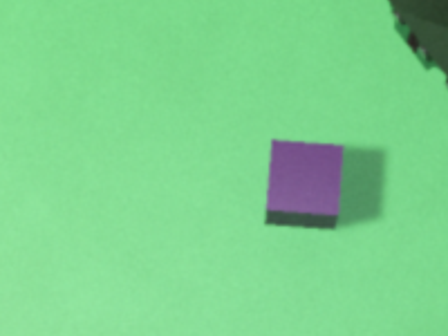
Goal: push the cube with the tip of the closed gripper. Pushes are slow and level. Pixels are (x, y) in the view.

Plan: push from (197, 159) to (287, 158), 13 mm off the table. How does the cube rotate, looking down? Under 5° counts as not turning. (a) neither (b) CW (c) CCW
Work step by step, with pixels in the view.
In the view, it goes mostly right.
The center of mass is at (303, 185).
The push's line passes above the center of mass.
Pushing right, above the center of mass, turns it clockwise.
Answer: b
